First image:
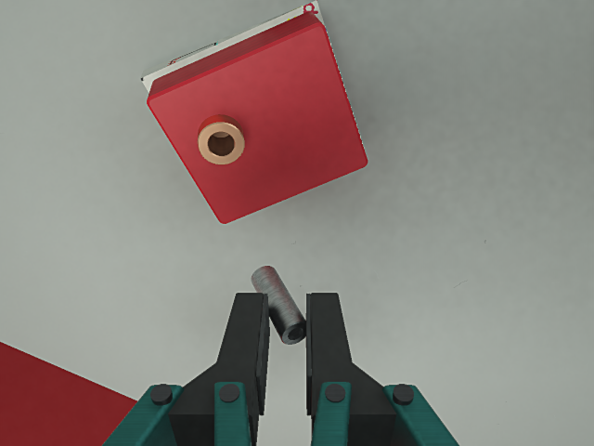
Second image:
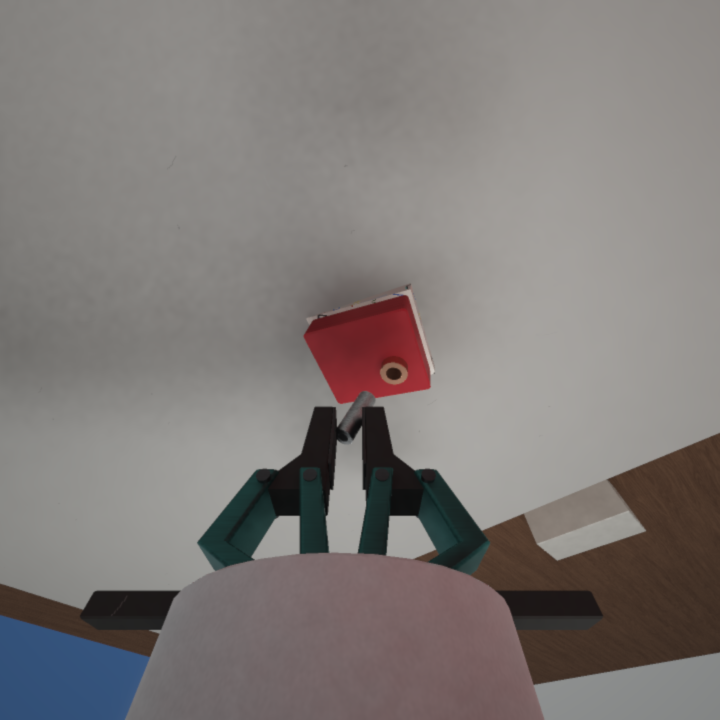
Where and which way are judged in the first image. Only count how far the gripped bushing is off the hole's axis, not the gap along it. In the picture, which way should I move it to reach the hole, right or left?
left
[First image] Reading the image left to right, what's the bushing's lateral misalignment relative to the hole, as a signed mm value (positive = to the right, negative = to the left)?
+10.1 mm
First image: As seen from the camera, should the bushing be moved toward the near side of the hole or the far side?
near
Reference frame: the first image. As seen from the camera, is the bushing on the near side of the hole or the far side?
far
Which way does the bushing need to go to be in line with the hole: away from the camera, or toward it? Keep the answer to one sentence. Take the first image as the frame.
It needs to go toward the camera.
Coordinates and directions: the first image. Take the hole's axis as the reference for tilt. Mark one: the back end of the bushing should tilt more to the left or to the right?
left
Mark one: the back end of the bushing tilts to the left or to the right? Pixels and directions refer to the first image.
right
